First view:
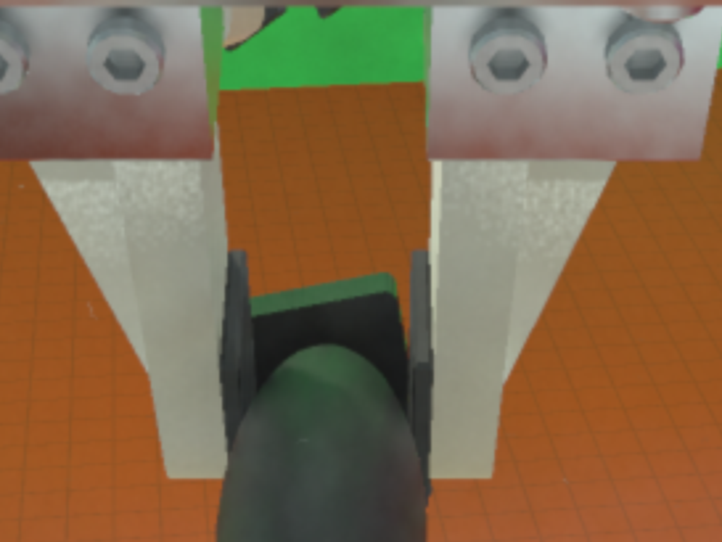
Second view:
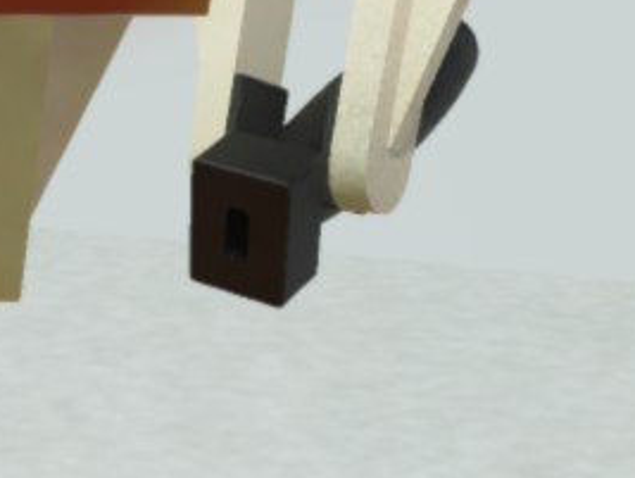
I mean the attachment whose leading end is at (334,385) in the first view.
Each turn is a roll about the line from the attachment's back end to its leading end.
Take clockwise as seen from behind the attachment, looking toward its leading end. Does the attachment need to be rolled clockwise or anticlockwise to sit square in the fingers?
Clockwise
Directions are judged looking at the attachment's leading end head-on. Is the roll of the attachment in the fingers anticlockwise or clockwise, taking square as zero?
Clockwise
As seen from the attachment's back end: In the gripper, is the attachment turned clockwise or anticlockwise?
Anticlockwise
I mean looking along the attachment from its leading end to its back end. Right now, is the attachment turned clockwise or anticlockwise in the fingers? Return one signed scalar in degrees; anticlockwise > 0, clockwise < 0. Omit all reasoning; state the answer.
-11
